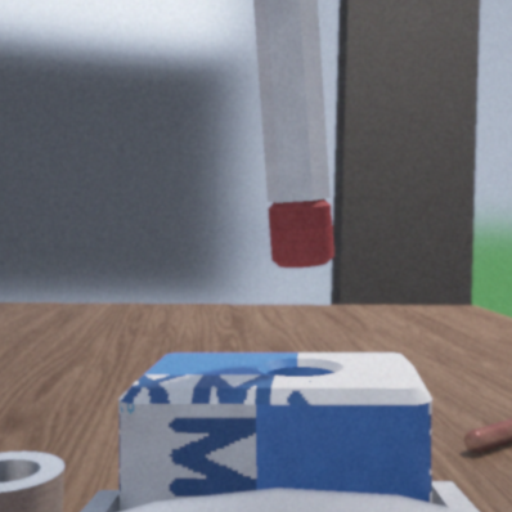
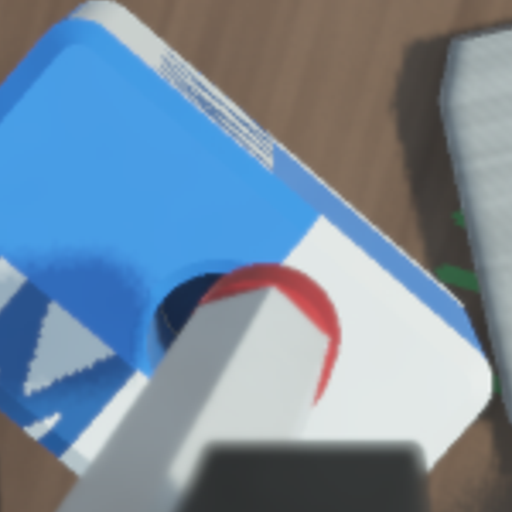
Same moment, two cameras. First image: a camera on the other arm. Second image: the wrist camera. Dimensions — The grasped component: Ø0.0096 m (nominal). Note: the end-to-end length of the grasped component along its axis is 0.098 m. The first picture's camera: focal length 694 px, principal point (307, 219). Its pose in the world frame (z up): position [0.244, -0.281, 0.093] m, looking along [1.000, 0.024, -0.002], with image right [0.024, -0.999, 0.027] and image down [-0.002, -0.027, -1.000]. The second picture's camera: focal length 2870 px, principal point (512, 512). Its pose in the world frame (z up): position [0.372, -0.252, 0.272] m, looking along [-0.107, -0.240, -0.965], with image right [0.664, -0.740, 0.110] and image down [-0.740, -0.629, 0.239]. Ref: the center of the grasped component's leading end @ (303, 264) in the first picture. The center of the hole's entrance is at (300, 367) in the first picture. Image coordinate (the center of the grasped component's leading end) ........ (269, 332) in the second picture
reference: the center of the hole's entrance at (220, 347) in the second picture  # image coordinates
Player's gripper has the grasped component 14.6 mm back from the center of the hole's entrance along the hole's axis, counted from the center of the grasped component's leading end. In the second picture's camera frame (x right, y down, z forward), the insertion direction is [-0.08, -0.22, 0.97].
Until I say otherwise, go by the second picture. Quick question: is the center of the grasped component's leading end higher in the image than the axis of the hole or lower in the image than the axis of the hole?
higher

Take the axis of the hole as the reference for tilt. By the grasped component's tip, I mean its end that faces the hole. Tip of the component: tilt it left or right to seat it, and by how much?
Left by 5.1°

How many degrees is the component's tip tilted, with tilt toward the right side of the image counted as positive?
5.1°

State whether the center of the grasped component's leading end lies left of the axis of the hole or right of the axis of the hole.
right

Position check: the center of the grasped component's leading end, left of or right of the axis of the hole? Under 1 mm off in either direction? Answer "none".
right

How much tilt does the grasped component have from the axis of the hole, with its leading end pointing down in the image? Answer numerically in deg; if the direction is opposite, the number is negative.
-0.5
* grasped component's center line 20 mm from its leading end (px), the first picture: (294, 132)
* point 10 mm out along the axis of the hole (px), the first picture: (300, 298)
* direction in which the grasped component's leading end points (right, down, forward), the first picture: [0.07, 1.00, 0.07]
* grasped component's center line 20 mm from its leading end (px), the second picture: (239, 390)
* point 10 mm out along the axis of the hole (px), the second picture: (218, 372)
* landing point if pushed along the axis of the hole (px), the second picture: (269, 298)
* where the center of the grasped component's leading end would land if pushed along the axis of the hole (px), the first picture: (303, 359)

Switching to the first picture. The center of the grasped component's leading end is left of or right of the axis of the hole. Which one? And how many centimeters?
0.05 cm right
